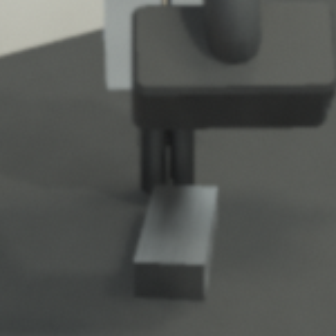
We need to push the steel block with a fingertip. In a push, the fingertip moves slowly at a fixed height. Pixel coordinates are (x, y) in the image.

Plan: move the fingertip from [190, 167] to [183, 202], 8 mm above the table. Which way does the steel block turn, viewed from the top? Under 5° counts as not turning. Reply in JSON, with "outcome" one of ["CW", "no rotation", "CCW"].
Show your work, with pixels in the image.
In the image, it goes mostly down.
The center of mass is at [178, 239].
The push's line passes through the center of mass.
Pushing down, through the center of mass, slides it with almost no turn.
Answer: {"outcome": "no rotation"}
